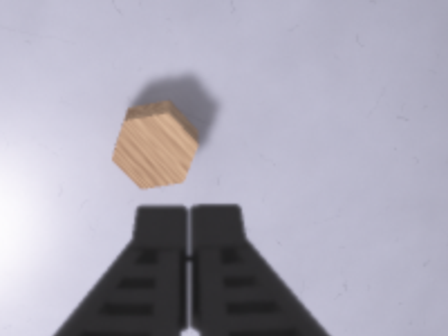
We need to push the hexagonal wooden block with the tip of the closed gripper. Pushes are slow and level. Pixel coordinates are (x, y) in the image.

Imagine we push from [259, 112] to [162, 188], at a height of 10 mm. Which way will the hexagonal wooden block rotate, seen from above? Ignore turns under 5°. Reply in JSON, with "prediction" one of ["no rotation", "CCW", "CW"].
{"prediction": "CW"}

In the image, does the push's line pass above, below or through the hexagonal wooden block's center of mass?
Below it

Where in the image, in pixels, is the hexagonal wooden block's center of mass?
[155, 144]
